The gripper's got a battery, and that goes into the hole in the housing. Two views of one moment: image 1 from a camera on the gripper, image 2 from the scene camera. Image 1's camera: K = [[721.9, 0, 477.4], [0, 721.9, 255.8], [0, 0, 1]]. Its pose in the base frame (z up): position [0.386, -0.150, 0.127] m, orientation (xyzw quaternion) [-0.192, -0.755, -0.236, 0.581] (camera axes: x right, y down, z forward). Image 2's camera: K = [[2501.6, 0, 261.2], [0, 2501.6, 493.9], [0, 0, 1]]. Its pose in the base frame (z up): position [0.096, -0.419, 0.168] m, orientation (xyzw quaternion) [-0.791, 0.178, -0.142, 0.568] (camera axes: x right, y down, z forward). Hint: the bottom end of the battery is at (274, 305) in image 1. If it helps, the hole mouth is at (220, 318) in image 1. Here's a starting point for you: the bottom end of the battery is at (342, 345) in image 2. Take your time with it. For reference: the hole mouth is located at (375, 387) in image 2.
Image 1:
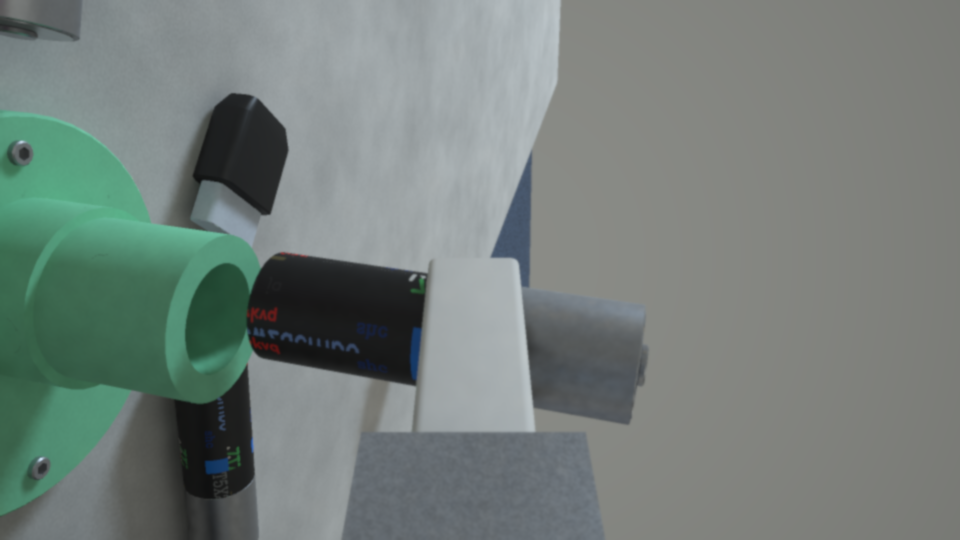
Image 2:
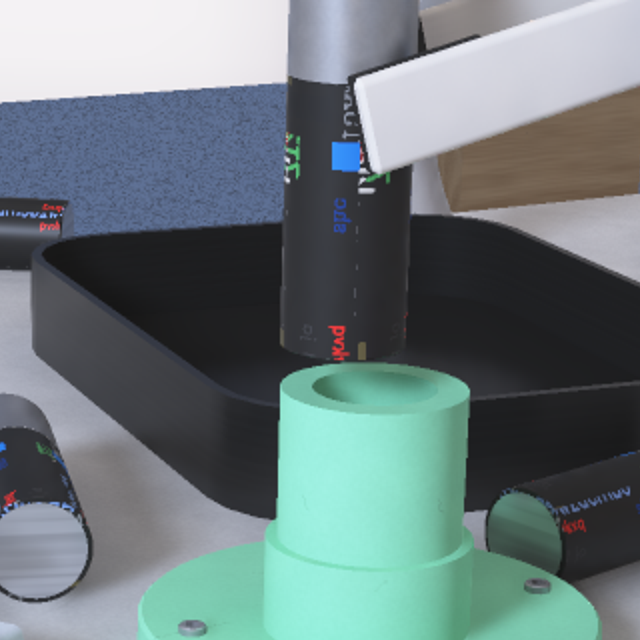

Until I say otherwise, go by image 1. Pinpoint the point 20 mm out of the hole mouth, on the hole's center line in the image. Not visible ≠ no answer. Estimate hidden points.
(316, 335)
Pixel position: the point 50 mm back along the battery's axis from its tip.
(526, 346)
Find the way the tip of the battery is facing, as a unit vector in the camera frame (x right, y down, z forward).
[-0.97, -0.13, 0.21]
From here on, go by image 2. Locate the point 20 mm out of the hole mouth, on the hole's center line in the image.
(379, 272)
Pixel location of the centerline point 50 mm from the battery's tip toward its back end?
(352, 46)
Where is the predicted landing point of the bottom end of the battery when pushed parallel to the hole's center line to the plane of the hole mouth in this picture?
(340, 391)
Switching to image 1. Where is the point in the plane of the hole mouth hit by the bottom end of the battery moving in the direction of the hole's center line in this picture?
(237, 299)
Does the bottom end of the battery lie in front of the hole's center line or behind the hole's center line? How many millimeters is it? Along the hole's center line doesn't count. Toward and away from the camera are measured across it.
behind, 4.8 mm
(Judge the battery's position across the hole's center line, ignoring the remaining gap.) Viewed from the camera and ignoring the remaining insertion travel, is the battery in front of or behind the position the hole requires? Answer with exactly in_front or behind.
behind
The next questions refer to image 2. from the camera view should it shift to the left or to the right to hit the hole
to the right
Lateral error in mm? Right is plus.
-5.7 mm
